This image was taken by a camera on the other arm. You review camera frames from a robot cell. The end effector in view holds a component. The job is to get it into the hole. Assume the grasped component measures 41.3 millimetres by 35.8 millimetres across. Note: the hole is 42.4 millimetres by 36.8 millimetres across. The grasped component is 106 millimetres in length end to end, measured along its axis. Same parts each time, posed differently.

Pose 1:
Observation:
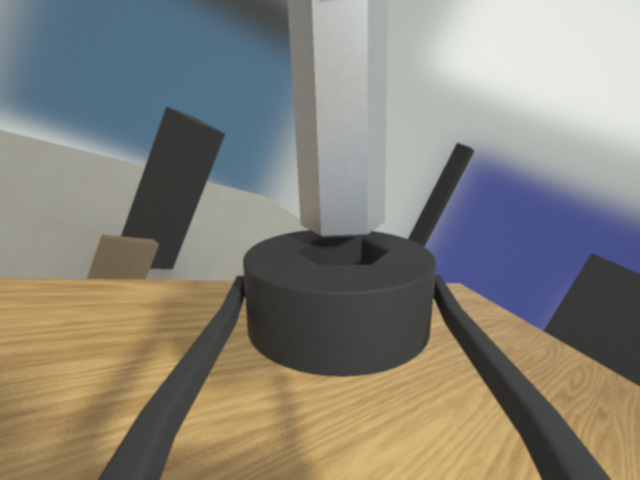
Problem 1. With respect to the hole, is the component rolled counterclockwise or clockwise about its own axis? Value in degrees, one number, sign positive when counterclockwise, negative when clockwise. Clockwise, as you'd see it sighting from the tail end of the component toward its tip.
0
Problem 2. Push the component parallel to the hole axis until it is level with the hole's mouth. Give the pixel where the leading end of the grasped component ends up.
(342, 239)
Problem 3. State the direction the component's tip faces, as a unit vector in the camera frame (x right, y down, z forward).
[0.04, 0.94, 0.33]

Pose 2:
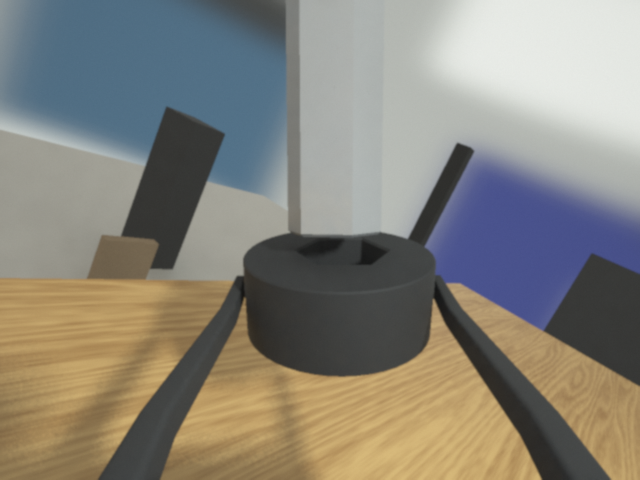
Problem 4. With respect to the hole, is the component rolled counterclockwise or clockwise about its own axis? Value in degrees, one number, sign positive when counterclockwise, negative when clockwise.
-11
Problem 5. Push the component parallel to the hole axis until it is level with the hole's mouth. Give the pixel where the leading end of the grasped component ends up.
(333, 254)
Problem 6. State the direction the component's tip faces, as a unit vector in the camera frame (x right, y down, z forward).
[0.00, 0.99, 0.11]

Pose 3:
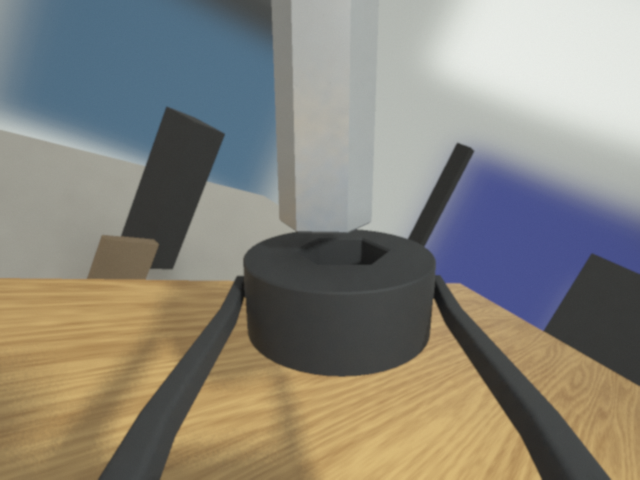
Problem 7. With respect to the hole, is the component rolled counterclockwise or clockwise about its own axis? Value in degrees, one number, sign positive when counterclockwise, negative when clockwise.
-5
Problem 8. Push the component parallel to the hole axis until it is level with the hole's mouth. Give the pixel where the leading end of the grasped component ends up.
(325, 250)
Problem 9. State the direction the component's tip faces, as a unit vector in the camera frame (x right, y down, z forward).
[0.01, 0.96, 0.29]

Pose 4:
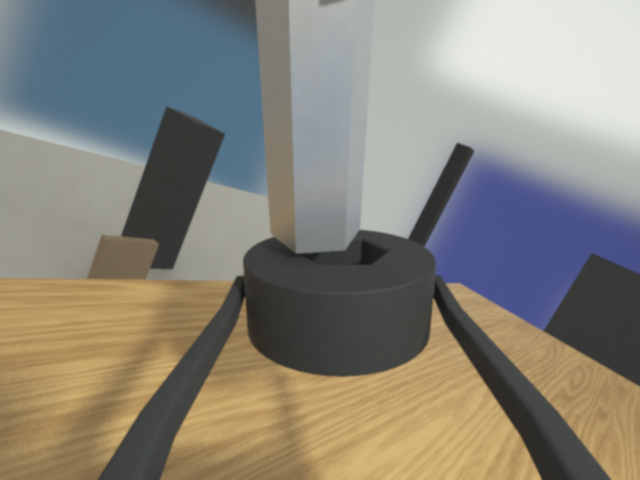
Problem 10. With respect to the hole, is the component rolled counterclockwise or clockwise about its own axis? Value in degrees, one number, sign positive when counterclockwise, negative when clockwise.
+7
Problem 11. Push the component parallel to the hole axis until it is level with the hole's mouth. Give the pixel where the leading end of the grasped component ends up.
(315, 248)
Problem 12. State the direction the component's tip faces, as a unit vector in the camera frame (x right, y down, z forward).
[-0.01, 0.86, 0.51]

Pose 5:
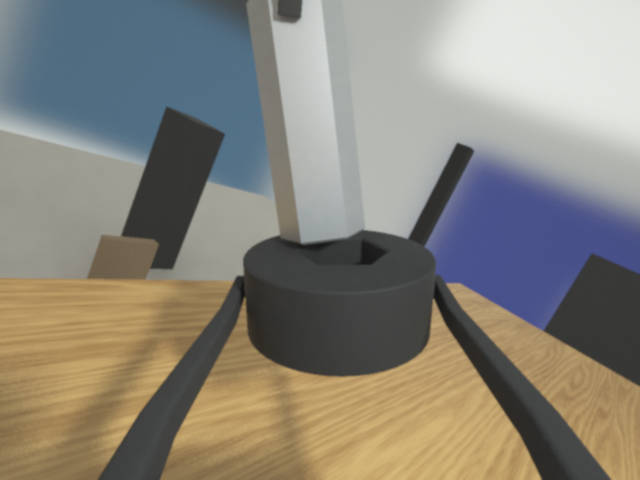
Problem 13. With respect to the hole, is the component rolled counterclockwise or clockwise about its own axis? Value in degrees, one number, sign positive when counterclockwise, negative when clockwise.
+2
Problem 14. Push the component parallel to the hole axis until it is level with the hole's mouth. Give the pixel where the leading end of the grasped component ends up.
(323, 242)
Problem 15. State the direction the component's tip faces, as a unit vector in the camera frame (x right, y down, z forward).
[0.12, 0.97, 0.20]
